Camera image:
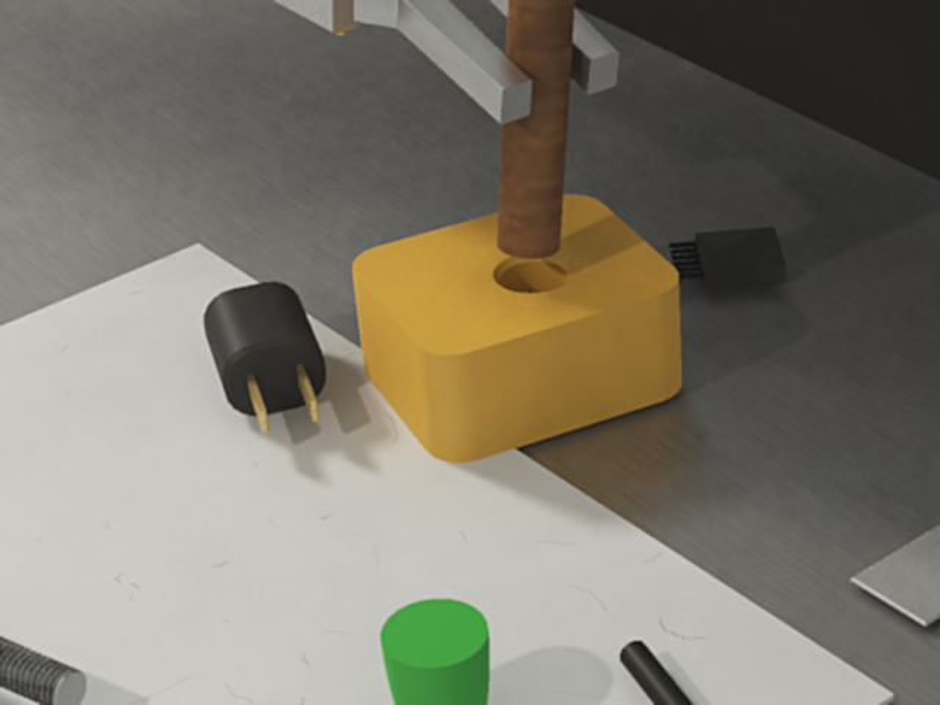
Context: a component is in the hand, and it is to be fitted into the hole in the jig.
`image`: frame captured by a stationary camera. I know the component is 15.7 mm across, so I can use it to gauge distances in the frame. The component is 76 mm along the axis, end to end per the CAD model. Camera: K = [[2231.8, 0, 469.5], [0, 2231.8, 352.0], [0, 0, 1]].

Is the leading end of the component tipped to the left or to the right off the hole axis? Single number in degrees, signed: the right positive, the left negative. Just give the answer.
-6
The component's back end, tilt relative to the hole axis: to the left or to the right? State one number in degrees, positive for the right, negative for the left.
6
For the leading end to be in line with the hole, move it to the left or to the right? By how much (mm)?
0.8 mm right
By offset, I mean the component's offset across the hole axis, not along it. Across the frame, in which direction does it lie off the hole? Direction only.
left
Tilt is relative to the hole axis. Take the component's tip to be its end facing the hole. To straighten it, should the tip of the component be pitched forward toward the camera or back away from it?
The tip should be pitched back away from the camera.
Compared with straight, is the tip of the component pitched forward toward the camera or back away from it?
The tip is pitched forward toward the camera.
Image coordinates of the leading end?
(528, 245)
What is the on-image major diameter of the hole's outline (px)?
68
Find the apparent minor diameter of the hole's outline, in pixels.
34
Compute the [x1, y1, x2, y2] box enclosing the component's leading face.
[497, 232, 560, 259]
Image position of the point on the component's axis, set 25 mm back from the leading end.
(533, 152)
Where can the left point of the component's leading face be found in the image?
(497, 244)
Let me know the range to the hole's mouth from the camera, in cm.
56.0 cm
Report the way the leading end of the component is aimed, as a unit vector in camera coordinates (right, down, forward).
[-0.04, 0.88, 0.47]
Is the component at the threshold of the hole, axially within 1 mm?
no
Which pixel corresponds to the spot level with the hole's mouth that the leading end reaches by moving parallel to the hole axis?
(530, 273)
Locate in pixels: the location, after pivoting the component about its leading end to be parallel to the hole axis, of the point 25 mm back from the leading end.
(522, 155)
